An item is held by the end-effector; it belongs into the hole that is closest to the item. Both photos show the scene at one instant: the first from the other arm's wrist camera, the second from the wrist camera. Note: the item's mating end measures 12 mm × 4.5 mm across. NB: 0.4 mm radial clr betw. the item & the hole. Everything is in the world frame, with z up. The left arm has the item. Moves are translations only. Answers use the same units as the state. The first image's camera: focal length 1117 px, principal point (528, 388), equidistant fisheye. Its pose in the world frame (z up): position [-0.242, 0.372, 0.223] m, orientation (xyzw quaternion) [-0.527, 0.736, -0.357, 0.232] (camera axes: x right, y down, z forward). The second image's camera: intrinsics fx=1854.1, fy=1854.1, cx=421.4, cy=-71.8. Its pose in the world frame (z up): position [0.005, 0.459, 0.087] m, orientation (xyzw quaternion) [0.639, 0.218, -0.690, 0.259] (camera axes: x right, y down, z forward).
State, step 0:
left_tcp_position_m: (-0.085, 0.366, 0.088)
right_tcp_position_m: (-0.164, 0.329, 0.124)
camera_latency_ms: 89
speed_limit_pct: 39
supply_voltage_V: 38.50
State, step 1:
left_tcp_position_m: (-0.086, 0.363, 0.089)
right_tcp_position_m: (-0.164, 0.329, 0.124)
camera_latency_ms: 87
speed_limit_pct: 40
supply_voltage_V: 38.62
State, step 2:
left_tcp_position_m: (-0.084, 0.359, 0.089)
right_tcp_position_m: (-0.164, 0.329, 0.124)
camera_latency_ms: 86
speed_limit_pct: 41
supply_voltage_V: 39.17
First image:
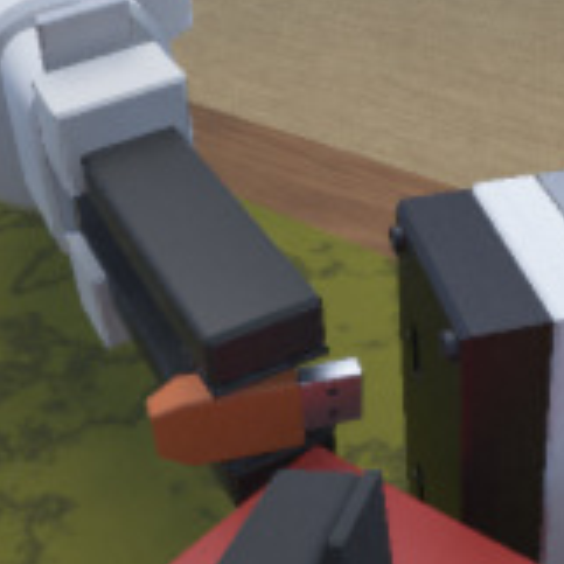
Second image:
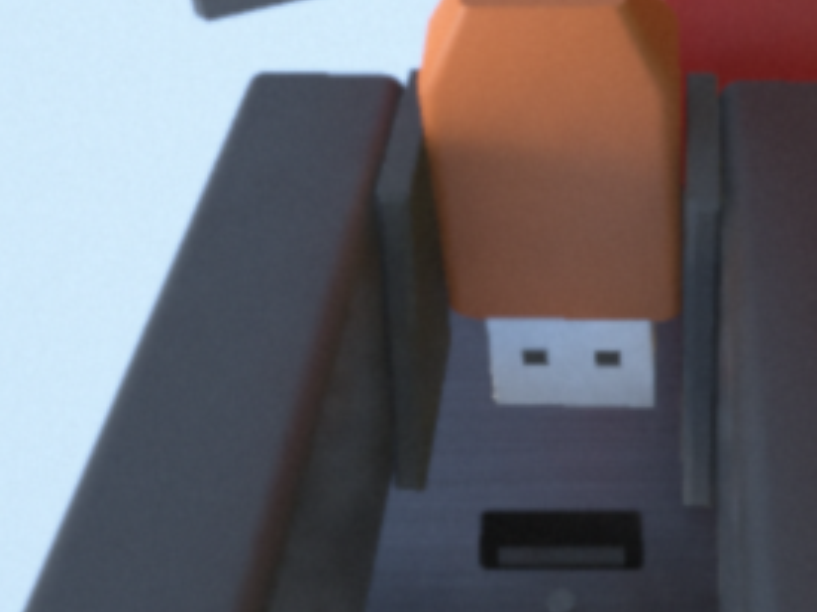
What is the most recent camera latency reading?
86 ms
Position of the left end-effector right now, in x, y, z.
(-0.084, 0.359, 0.089)
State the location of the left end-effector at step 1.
(-0.086, 0.363, 0.089)
